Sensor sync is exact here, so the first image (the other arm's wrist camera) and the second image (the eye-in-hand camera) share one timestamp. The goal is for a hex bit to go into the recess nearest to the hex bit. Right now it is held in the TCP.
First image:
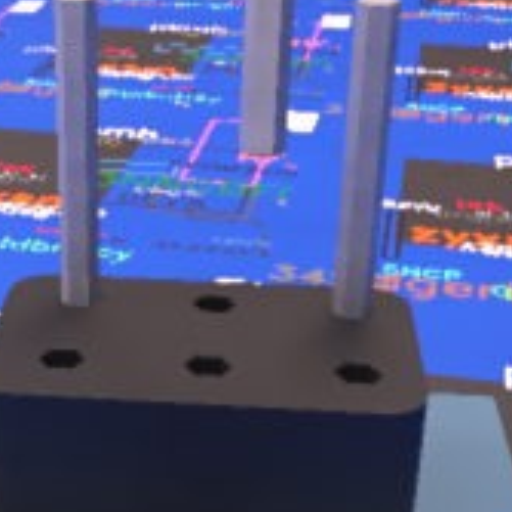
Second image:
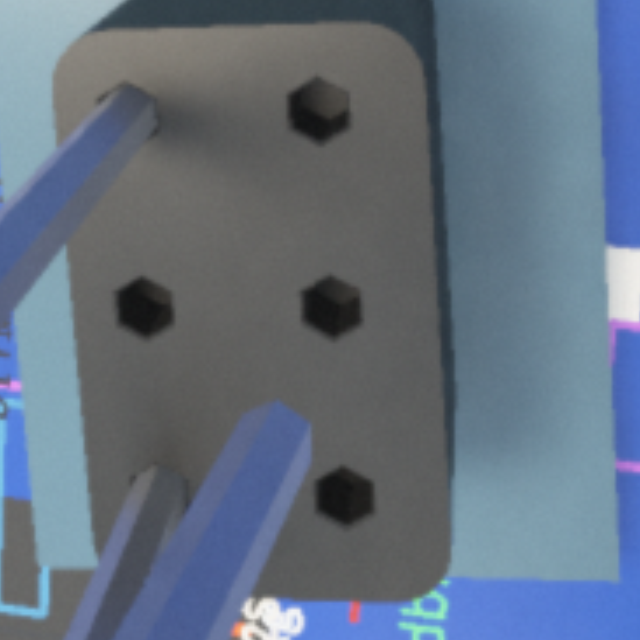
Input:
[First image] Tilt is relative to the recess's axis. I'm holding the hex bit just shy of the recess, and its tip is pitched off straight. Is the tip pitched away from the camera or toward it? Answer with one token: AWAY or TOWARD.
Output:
TOWARD
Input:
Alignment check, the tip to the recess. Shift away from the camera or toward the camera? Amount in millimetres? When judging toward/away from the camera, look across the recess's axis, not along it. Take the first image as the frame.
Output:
0.1 mm away
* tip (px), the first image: (262, 153)
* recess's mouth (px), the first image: (208, 364)
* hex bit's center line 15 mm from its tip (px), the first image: (266, 59)
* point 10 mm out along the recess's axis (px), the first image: (210, 313)
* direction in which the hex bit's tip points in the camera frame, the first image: [-0.01, 0.94, 0.33]
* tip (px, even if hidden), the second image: (278, 434)
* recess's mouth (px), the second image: (331, 308)
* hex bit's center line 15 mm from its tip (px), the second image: (224, 539)
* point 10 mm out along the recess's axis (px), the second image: (322, 349)
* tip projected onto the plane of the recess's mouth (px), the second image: (328, 252)
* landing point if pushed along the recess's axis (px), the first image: (251, 366)
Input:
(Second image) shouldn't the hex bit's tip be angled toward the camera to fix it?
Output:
no
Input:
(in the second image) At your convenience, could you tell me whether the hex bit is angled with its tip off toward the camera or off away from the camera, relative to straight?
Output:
Toward
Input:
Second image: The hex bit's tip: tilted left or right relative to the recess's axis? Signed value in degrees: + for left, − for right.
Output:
-7.9
